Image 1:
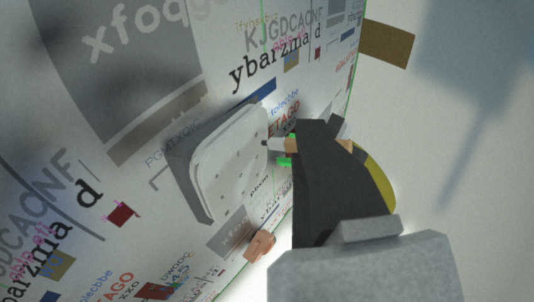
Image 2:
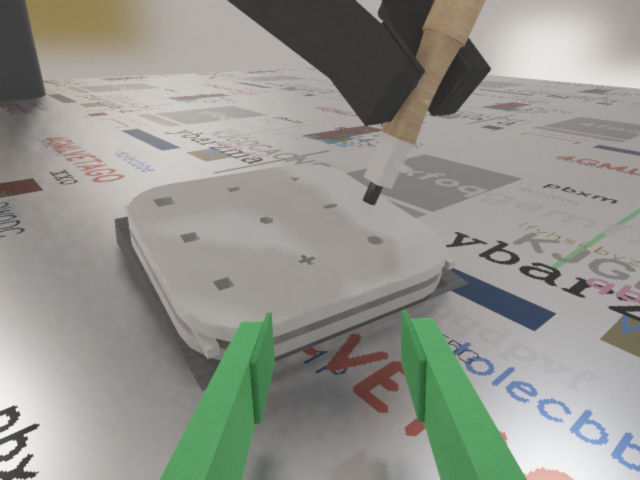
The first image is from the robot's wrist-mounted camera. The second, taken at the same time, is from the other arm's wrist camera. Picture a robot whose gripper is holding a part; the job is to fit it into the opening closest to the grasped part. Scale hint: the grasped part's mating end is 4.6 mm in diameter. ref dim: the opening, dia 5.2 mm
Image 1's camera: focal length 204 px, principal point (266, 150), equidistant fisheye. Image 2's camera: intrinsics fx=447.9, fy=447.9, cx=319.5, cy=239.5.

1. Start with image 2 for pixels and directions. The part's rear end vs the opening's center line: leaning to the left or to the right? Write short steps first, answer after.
Tip at (368, 202)
50 mm back along its center line: (440, 44)
If it were straight, that would be at (396, 31)
The difference has a component of 46.2 px to the right
At about 3.7 px/mm, that's 46.2 / 3.7 = 12.5 mm
Its rear end leans asin(12.5 / 50) = 14° that way, so its tip points to the left
Answer: right

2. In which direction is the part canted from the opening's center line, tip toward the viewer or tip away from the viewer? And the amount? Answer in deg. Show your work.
If it were straight, the part would be seen about 64° from end-on
It's seen about 79° from end-on
Its rear end leans 79 - 64 = 15° away from the viewer, so its tip points toward the viewer
Answer: 15° toward

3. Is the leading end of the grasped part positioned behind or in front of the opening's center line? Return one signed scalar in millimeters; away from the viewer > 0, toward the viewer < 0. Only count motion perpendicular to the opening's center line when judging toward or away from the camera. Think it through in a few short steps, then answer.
Image 2: tip at (368, 202), opening at (375, 240)
Image 1: tip at (262, 142), opening at (256, 134)
Let g be the gap along the axis, d the offset away from image 2's camera, and s the offset to the right in image 2
s ≈ -4.1 mm
In image 2 it looks 11.5 mm out along the axis: 0.86 g + 0.51 d + 0.01 s = 11.5
In image 1 it looks 6.7 mm out along the axis: 0.91 g - 0.42 d - 0.01 s = 6.7
Solving: g = 10.0 mm, d = 5.8 mm
Answer: 5.8

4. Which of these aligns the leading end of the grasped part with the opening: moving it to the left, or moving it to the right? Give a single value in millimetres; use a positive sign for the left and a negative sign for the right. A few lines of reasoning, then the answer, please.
Tip at (368, 202), opening at (375, 240)
Gap along the axis ≈ 10.0 mm
Pushed straight in, it lands at (364, 229)
Its miss has a component of 12.7 px to the left
Scale that way ≈ 3.1 px/mm
Offset = 12.7 / 3.1 = 4.1 mm
Answer: -4.1
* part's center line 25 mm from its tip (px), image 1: (291, 145)
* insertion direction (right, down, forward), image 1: [-0.87, -0.36, 0.35]
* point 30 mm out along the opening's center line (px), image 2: (391, 150)
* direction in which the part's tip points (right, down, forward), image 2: [-0.37, 0.87, 0.31]
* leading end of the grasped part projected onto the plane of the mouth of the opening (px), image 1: (251, 138)
